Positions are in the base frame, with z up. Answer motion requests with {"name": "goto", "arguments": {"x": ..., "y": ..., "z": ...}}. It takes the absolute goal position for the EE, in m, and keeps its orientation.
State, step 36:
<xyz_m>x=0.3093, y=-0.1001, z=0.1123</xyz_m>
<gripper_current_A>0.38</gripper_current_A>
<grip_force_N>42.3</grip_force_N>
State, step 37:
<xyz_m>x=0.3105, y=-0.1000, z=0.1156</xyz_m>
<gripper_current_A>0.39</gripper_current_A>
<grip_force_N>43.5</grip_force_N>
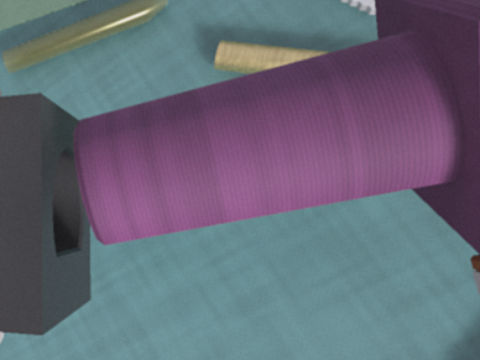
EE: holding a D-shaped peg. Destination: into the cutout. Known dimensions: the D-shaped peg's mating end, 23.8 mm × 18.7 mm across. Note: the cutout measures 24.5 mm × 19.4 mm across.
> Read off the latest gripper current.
0.39 A
